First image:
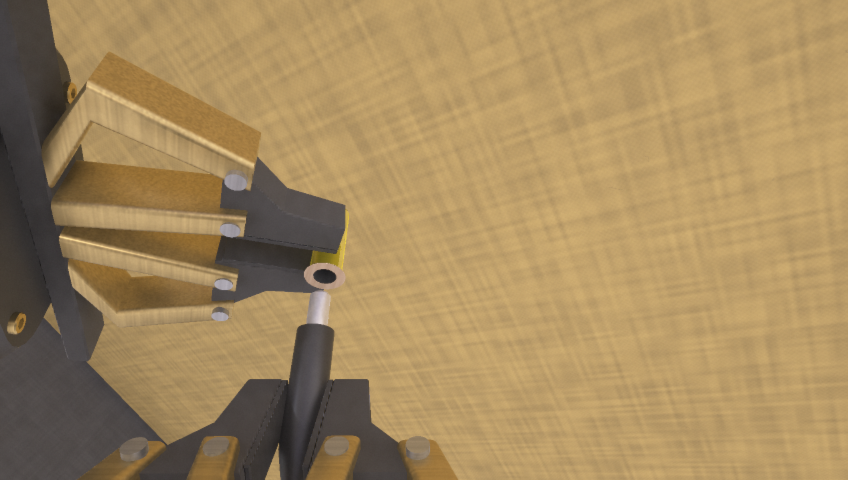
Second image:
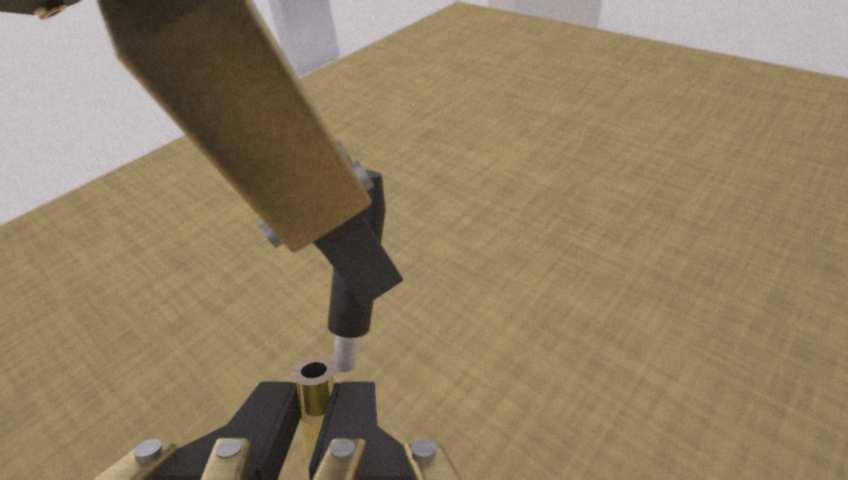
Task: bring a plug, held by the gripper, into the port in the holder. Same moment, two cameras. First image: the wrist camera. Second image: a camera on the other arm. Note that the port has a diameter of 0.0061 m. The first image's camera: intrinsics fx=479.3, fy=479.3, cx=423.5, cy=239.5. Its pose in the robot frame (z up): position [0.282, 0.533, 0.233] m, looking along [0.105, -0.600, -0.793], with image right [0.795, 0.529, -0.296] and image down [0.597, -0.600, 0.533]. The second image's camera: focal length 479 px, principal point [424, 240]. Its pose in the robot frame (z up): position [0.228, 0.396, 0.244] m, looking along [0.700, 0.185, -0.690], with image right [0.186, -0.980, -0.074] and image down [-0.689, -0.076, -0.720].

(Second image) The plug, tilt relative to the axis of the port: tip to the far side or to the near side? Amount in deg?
0 deg
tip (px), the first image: [320, 293]
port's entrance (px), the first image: [324, 276]
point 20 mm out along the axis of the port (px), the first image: [314, 342]
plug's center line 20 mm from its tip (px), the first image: [311, 365]
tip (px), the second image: [343, 367]
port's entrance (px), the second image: [313, 370]
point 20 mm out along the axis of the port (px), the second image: [305, 294]
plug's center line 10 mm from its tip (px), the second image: [348, 330]
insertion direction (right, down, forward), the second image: [0.00, 0.93, 0.38]
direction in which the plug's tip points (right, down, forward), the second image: [-0.15, 0.93, 0.33]
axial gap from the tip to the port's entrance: 0 mm
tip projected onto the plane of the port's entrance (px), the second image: [344, 369]
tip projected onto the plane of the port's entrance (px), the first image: [321, 292]
